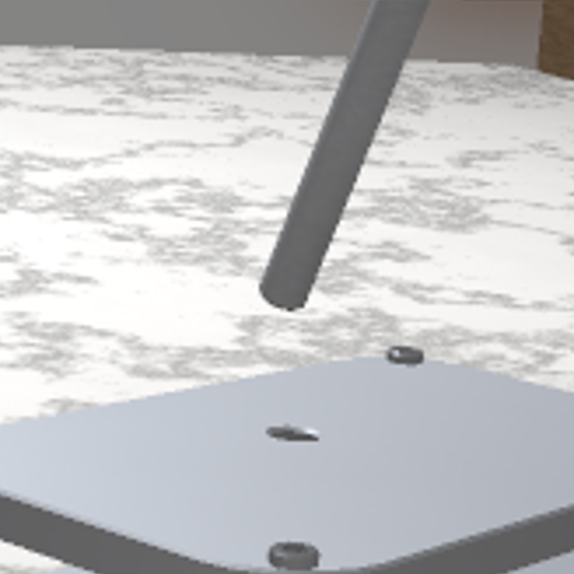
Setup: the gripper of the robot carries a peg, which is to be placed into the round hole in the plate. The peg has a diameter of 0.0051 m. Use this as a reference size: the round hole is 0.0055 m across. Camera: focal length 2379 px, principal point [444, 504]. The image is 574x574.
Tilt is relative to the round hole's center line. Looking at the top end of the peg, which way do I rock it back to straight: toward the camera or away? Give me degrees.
Away from the camera, 14°

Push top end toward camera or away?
away

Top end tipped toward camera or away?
toward

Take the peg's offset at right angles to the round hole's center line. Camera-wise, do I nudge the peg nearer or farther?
farther

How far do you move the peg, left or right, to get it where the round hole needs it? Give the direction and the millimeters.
2.6 mm right

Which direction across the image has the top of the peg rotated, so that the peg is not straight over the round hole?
Right
